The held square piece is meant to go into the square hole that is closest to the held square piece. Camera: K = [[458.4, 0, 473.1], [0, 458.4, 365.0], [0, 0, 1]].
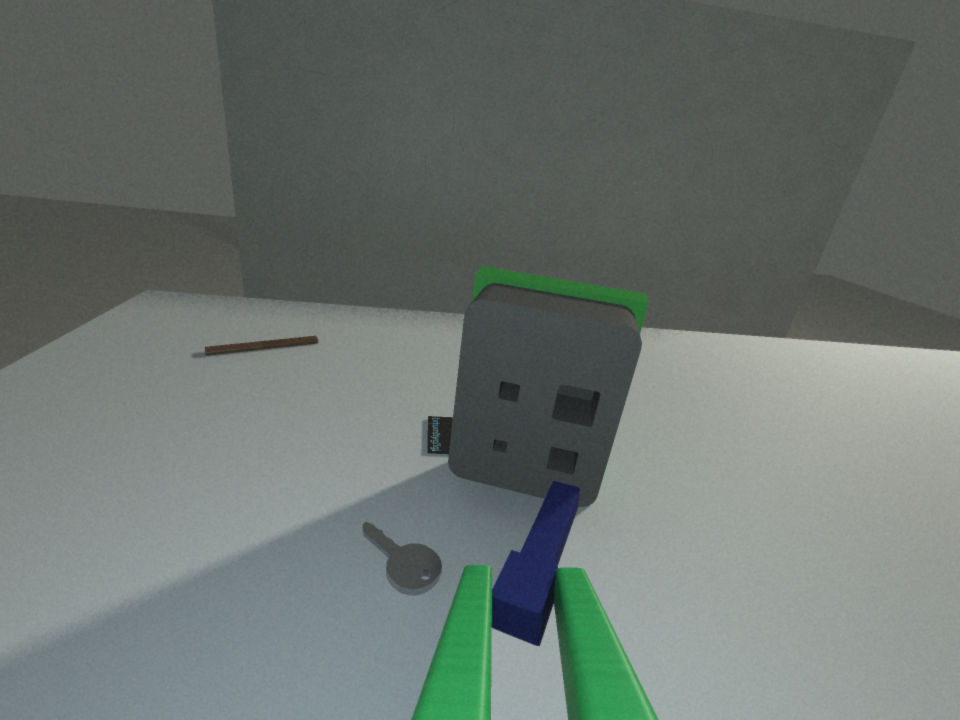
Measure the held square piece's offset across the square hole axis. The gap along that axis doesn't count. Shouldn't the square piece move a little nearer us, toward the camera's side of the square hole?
Yes
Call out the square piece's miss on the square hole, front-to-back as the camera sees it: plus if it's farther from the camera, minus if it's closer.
+6.6 mm
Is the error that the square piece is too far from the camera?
Yes
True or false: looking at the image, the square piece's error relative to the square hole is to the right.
True
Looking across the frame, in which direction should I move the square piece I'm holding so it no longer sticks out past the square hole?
To the left.
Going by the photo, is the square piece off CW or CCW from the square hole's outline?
It's off 7° CCW.
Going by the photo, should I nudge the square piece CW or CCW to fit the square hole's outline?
Nudge it 7° CW.
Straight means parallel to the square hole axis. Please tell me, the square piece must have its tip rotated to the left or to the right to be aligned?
To the left.
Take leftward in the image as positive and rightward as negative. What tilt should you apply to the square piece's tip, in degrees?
11°
